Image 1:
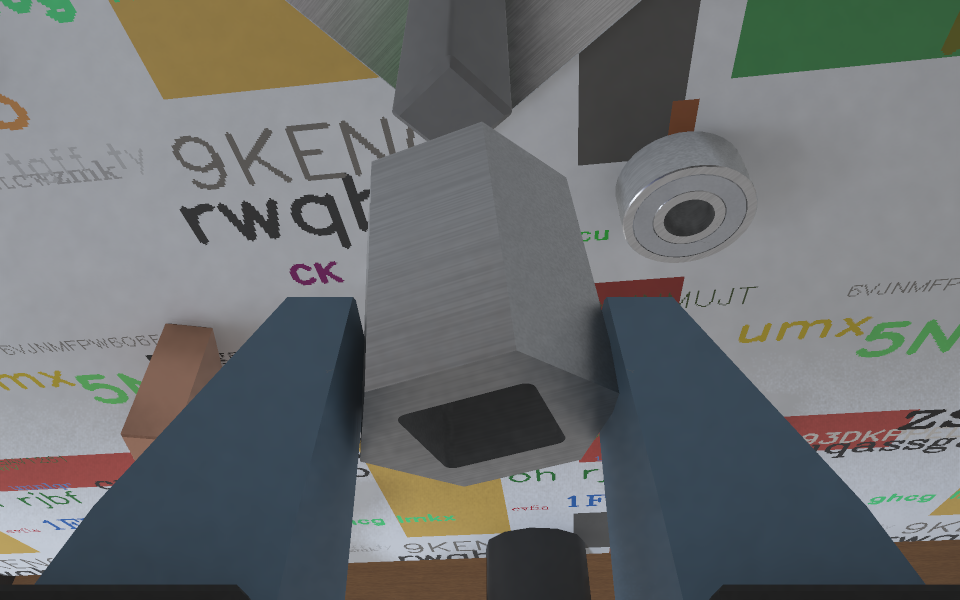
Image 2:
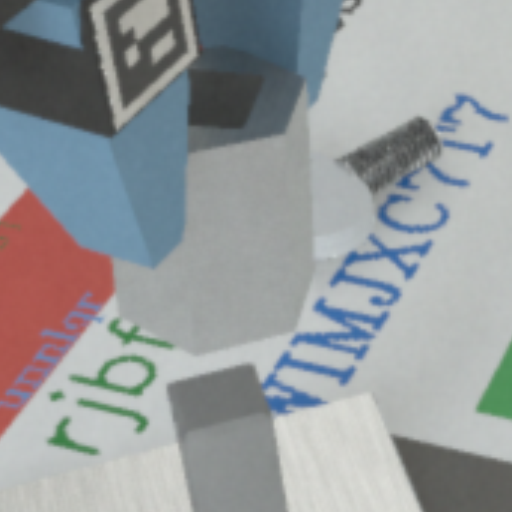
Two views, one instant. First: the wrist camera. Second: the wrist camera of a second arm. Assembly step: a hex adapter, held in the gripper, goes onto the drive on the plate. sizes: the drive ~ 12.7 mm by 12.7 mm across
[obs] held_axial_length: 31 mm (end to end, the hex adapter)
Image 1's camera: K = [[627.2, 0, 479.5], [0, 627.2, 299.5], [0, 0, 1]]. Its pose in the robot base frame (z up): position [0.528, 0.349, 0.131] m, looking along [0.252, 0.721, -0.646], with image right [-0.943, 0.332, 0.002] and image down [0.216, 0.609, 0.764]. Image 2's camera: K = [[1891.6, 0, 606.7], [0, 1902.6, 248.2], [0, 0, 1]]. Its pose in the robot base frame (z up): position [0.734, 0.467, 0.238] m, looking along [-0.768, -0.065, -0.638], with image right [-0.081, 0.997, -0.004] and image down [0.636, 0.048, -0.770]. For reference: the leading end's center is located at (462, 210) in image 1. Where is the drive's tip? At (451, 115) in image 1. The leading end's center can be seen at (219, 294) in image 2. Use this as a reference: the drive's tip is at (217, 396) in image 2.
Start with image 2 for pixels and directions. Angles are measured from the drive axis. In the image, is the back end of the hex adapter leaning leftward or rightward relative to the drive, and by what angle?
Rightward, 4.3°
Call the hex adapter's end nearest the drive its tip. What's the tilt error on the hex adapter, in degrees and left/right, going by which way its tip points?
4.3° left
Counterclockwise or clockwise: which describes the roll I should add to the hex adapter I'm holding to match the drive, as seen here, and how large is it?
Counterclockwise, 25.1°.
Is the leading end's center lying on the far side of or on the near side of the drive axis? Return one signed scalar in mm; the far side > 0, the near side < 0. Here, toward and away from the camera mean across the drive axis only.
0.2
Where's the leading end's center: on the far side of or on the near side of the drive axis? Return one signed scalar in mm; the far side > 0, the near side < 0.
0.2
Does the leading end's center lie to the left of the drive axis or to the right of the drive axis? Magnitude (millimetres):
right, 2.6 mm
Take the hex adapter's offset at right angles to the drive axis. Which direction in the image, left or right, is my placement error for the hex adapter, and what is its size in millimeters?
Right, 2.6 mm
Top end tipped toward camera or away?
away
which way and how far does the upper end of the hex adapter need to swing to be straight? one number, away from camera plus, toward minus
-2.9°
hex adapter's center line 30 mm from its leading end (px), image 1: (485, 424)
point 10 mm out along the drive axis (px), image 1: (449, 159)
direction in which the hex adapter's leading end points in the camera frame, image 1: [-0.09, -0.78, 0.62]
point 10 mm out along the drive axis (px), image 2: (207, 343)
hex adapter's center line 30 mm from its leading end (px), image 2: (203, 101)
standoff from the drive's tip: 17.9 mm
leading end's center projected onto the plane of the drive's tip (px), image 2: (236, 392)
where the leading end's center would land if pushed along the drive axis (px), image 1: (464, 126)
